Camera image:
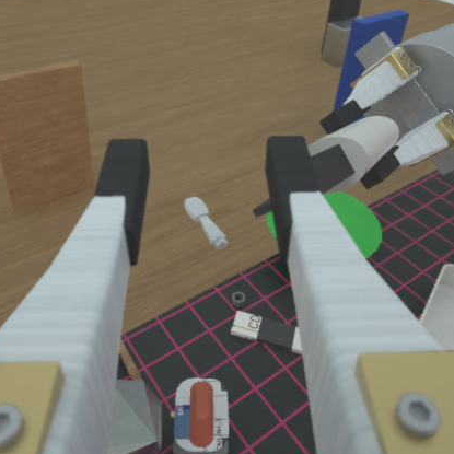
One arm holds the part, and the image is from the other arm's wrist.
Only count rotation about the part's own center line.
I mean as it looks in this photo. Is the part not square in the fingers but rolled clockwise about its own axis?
Yes
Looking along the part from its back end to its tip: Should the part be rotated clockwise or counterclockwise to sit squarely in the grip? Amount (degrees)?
Clockwise, 6.7°
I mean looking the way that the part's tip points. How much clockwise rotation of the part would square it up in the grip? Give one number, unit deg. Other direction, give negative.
6.7
